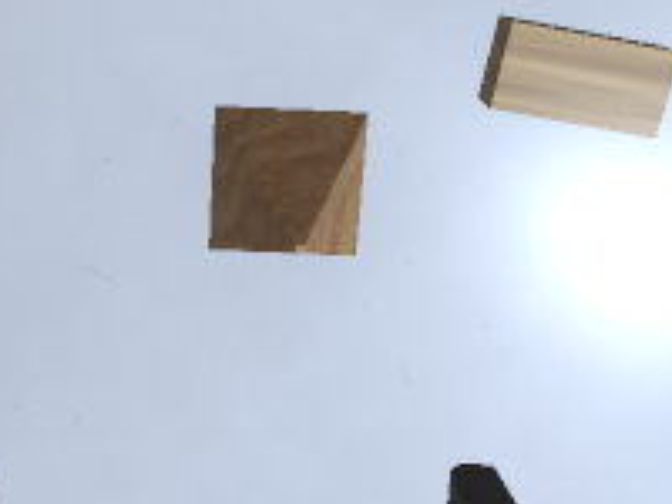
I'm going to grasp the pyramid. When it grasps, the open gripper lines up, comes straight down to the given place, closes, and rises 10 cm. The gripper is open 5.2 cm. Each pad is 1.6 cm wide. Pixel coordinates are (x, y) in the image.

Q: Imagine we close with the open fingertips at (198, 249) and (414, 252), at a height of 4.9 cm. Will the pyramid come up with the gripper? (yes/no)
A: yes
